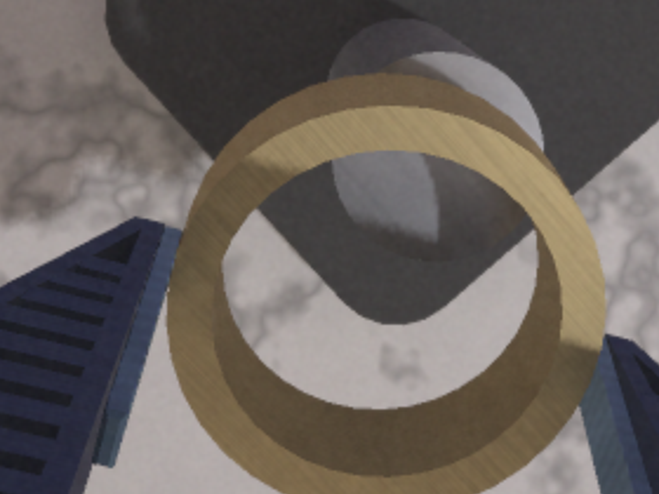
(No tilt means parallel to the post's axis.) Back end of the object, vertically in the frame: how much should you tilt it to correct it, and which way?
7°, up
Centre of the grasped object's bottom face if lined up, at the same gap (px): x=444, y=167
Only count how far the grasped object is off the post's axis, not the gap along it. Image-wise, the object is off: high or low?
Low
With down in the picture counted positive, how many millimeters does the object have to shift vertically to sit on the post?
-11 mm
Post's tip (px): x=438, y=157
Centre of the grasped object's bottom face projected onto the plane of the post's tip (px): x=378, y=251
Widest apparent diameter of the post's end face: 213 px
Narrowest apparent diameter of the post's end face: 207 px
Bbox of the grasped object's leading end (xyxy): [183, 73, 576, 443]
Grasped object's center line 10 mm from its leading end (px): x=386, y=302
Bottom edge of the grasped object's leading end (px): x=380, y=444
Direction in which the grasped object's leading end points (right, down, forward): [-0.05, -0.21, 0.98]
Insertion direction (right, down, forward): [-0.06, -0.09, 0.99]
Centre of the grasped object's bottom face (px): x=381, y=265
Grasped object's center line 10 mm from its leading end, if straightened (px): x=386, y=291
